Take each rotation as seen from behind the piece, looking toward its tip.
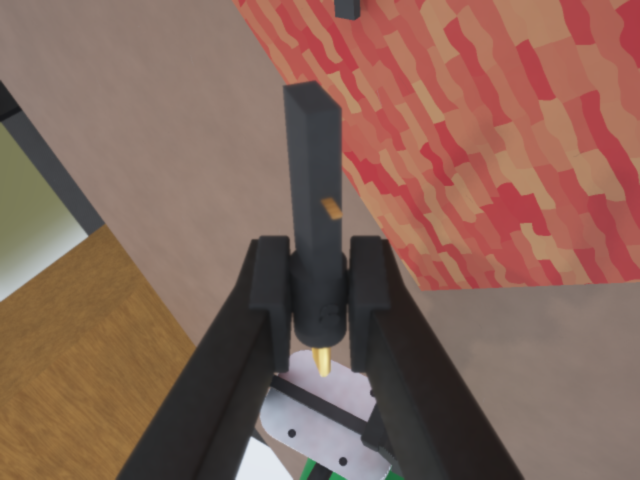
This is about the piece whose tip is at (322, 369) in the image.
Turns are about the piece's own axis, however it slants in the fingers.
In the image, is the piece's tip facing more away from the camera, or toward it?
Away

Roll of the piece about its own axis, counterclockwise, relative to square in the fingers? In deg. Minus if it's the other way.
20.0
